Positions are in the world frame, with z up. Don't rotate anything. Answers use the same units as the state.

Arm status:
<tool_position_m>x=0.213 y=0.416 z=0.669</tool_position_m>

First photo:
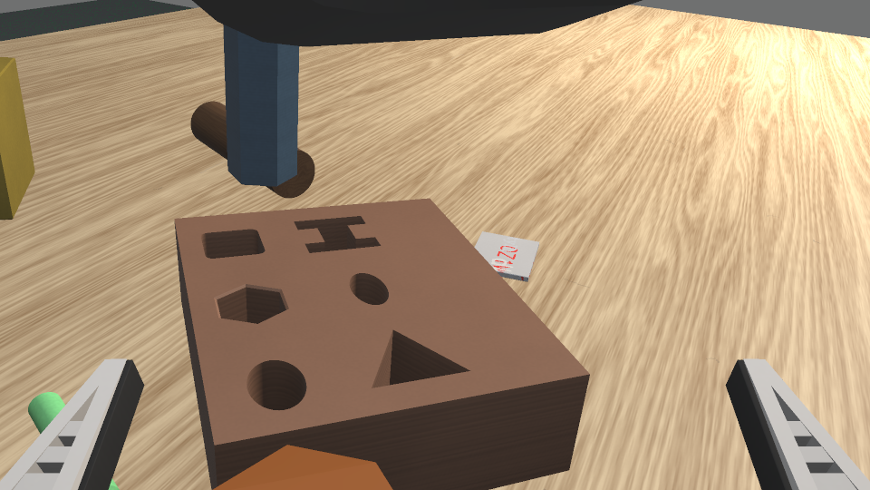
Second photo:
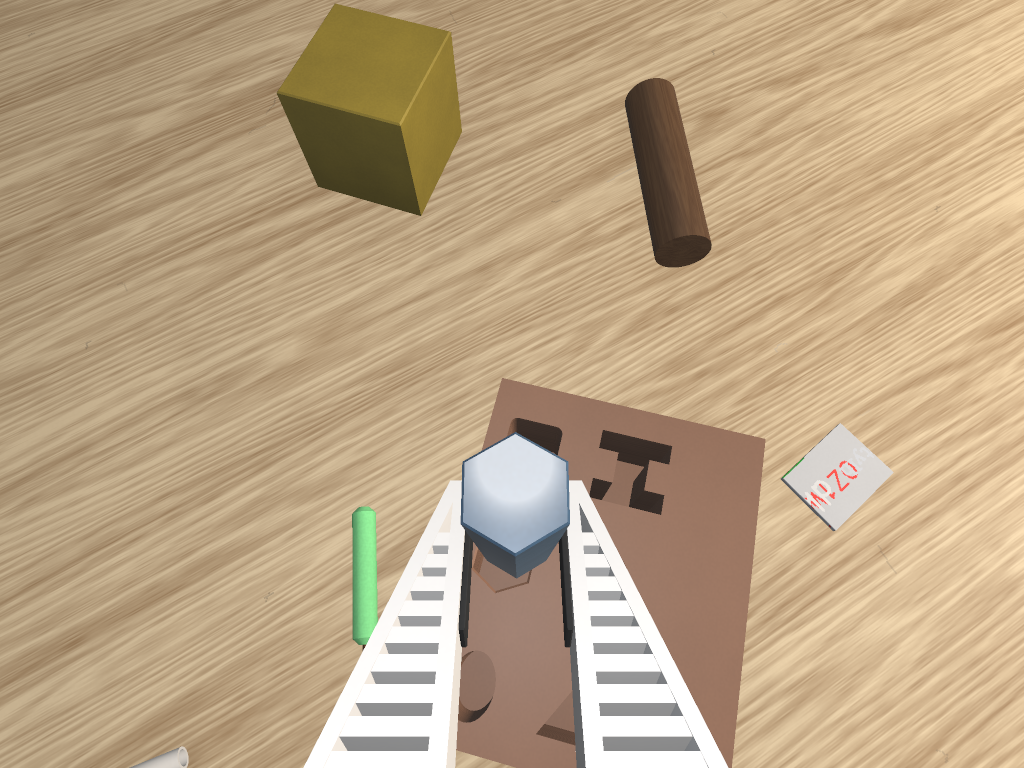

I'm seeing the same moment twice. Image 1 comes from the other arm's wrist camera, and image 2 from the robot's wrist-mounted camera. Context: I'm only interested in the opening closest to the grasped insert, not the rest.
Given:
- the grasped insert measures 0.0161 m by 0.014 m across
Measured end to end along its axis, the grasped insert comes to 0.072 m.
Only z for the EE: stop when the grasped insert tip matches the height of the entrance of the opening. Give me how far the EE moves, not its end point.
x=0.000 y=0.000 z=-0.035
